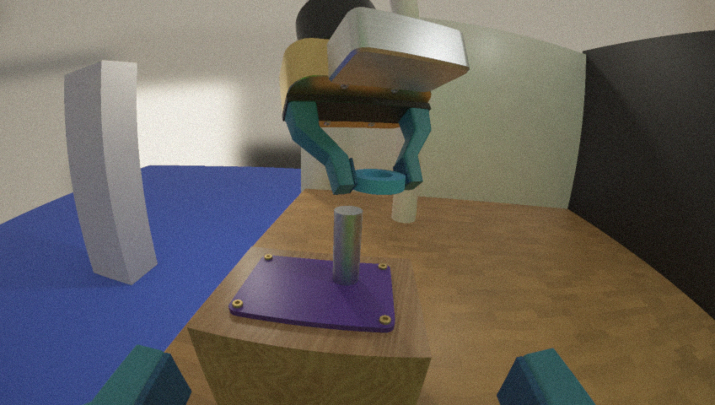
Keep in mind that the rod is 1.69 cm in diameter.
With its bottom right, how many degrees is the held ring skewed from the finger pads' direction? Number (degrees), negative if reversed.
0
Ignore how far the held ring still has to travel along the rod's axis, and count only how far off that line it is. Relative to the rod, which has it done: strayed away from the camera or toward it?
away
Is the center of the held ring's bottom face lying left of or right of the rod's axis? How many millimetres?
16 mm right
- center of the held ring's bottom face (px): [377, 187]
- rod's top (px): [348, 210]
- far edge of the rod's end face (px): [349, 205]
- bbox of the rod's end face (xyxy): [334, 205, 362, 215]
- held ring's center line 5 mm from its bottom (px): [377, 179]
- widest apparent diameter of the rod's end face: 29 px
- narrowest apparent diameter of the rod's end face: 9 px
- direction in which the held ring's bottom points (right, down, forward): [-0.04, 0.95, 0.32]
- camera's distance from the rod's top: 17.4 cm
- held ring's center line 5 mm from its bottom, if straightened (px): [377, 179]
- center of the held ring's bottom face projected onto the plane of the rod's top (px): [375, 207]
